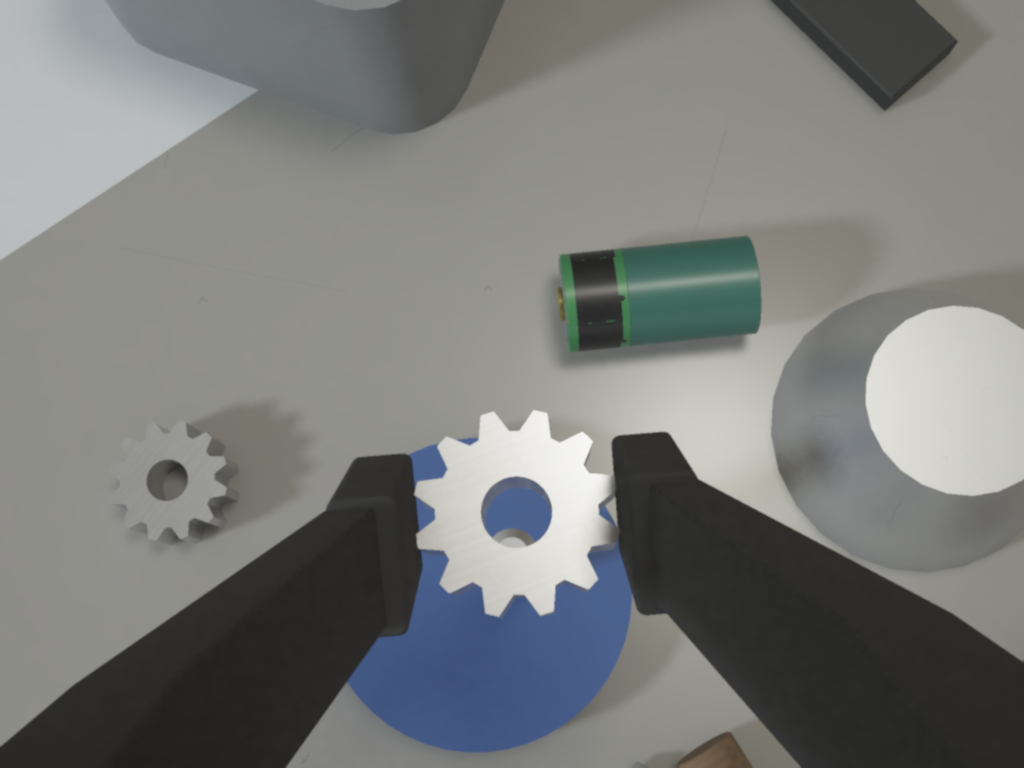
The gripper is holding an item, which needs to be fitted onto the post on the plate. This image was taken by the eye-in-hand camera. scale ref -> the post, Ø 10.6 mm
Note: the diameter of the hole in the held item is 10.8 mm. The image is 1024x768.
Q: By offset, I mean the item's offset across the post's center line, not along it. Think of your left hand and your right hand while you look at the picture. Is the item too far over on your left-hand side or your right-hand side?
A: It's too far over on the right-hand side.
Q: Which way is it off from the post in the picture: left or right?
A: Right
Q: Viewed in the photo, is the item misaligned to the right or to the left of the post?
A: Right
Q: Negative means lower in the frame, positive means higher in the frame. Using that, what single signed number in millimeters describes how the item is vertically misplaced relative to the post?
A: +1.1 mm
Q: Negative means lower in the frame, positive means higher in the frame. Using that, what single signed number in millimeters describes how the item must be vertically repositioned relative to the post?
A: -1.1 mm
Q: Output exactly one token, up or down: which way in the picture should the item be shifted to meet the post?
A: down
